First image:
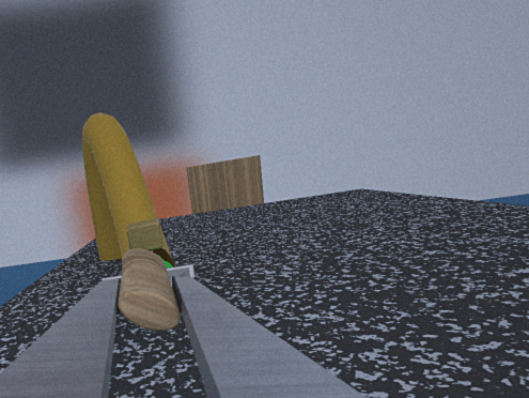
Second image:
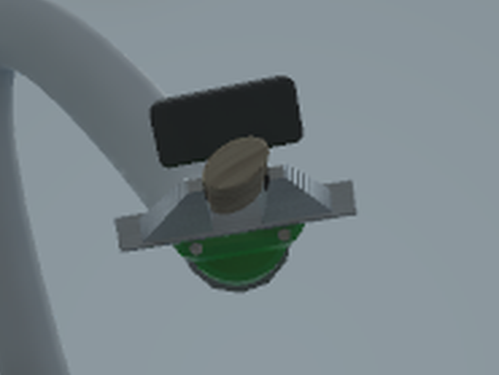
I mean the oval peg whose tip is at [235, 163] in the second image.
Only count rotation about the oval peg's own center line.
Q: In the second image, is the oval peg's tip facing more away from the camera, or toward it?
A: Toward
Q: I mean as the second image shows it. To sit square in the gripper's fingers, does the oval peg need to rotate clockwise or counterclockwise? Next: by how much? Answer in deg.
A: Clockwise, 23°
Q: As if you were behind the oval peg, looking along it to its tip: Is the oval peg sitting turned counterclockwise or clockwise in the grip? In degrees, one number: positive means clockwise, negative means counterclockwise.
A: +23
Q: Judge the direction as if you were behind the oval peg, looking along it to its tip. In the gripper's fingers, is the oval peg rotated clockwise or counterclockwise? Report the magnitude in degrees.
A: Clockwise, 23°
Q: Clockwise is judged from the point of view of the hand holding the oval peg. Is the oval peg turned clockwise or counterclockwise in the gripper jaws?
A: Clockwise
